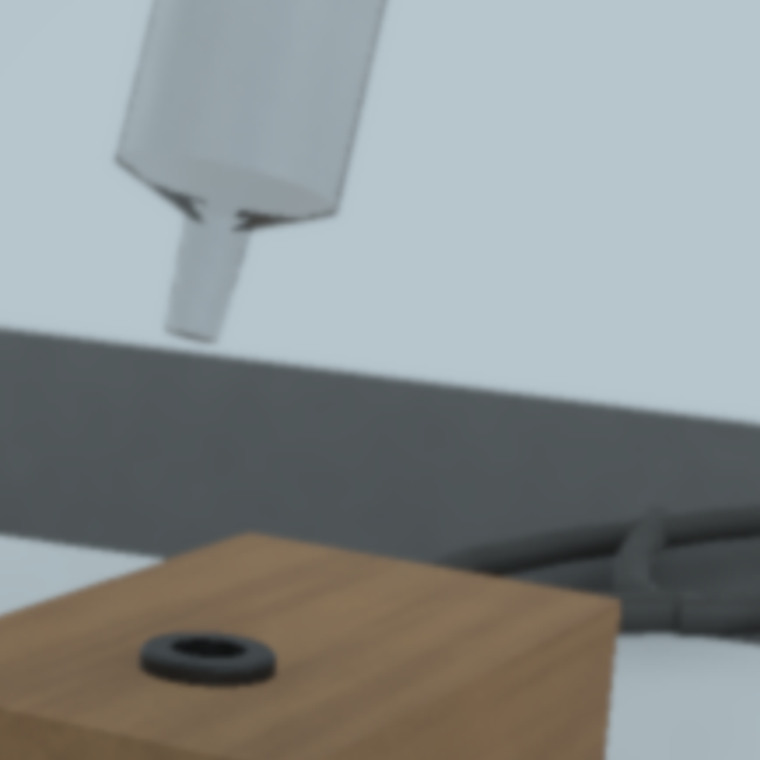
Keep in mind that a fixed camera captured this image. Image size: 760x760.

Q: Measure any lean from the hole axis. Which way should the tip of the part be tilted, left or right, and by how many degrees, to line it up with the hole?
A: Right, 9 degrees

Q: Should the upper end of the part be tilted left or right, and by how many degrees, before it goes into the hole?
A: Left, 9 degrees

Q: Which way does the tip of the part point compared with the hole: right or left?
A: Left

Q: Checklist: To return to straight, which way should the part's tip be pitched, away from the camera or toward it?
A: The tip should be pitched 15° away from the camera.

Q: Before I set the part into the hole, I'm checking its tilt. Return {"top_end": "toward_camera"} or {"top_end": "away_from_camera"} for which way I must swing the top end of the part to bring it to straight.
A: {"top_end": "toward_camera"}

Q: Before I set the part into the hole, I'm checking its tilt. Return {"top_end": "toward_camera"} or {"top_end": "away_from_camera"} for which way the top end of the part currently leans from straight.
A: {"top_end": "away_from_camera"}

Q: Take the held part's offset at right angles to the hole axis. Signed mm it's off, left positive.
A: 3.2 mm

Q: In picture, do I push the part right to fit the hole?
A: Yes

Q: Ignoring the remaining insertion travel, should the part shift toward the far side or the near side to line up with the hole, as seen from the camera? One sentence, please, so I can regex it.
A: It should shift toward the far side.

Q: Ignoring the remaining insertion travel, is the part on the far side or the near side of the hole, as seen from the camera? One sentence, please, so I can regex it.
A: It is on the near side.

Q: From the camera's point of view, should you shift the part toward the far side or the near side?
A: The far side
